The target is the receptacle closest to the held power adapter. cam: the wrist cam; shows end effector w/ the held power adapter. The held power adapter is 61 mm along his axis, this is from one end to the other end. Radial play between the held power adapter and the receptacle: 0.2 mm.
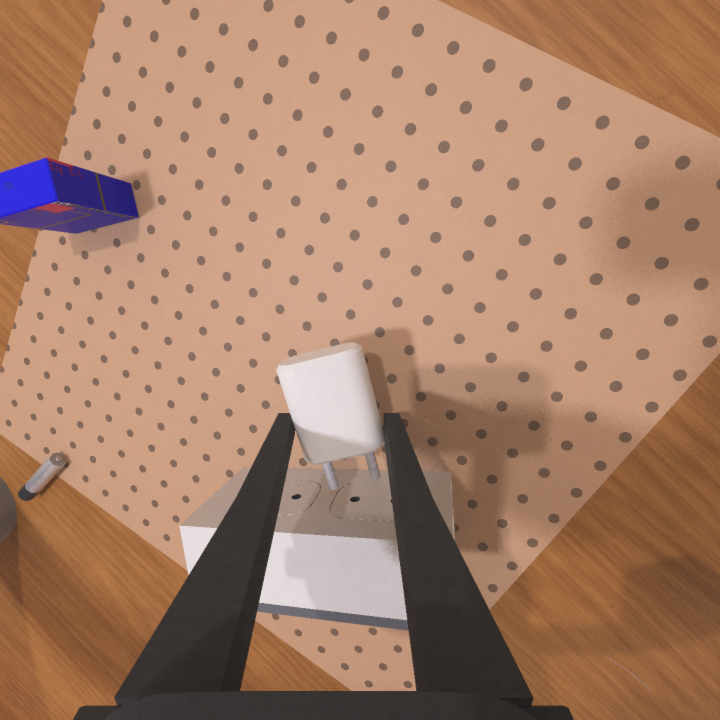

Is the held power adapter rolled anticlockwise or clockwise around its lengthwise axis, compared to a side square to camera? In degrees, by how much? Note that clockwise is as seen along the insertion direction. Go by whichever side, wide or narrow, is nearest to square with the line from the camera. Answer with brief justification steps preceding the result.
Across its tip, its midline runs from (330, 488) to (380, 477)
Square to the camera, that would run from (330, 491) to (380, 475)
So it's rolled about 9° clockwise
Final answer: clockwise, 9°
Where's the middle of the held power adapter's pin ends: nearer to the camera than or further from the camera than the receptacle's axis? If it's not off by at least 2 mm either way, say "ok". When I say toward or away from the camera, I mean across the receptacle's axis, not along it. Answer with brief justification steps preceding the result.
Tip at (355, 483), receptacle at (375, 500)
Gap along the axis ≈ 11.7 mm
Pushed straight in, it lands at (357, 507)
Its miss has a component of 5.8 px nearer to the camera
Scale that way ≈ 1.21 px/mm
Offset = 5.8 / 1.21 = 4.8 mm
Final answer: nearer
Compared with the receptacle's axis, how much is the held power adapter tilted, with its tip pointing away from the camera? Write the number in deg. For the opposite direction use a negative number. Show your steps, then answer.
Tip at (355, 483)
50 mm back along its center line: (325, 378)
If it were straight, that would be at (344, 373)
The difference has a component of 2.2 px nearer to the camera
At about 0.53 px/mm, that's 2.2 / 0.53 = 4.2 mm
Its tail end leans asin(4.2 / 50) = 5° that way, so its tip points further from the camera
Final answer: 5
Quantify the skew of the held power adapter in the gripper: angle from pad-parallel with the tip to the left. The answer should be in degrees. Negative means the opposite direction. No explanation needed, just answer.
-14
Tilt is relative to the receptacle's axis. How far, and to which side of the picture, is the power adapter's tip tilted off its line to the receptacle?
9° to the right
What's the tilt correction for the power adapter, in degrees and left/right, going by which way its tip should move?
9° left
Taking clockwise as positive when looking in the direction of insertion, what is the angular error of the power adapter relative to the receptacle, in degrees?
-12°
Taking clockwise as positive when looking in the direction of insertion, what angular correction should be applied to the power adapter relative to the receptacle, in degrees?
12°
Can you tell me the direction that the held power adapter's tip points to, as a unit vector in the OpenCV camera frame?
[0.25, 0.94, 0.24]
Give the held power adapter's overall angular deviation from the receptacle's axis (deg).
10°
